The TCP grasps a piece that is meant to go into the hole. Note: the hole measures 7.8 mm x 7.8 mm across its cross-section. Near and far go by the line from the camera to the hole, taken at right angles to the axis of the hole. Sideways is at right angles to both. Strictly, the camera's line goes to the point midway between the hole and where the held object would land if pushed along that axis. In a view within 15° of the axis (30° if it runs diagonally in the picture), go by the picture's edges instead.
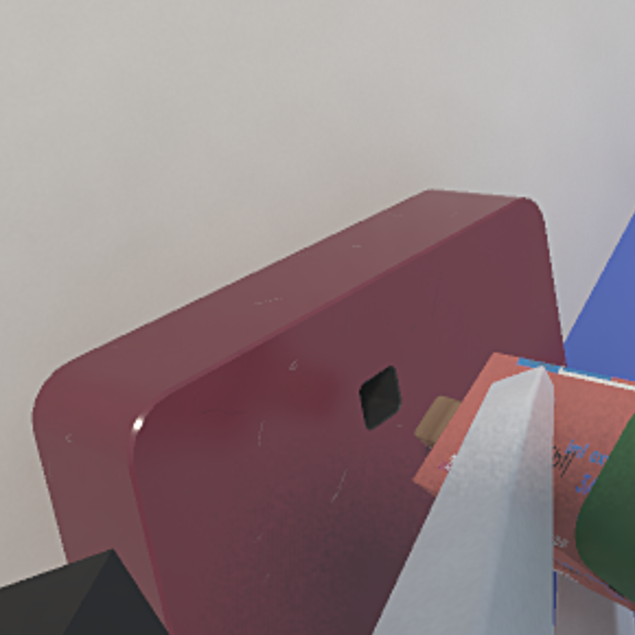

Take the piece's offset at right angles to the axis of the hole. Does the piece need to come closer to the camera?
Yes.
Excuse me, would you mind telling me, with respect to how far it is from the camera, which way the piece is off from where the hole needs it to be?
Too far from the camera
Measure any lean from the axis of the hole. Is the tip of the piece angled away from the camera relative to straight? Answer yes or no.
yes
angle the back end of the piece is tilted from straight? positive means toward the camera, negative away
+21°
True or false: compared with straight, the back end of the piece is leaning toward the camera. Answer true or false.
true
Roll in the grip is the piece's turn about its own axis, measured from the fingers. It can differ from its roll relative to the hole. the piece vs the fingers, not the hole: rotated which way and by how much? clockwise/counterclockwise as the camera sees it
counterclockwise, 20°
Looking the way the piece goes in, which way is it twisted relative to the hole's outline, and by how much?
Counterclockwise, 33°
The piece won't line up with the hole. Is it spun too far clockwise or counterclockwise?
It's spun 33° too far counterclockwise.
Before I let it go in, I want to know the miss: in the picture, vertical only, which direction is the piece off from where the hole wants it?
Down
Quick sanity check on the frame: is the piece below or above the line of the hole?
Below
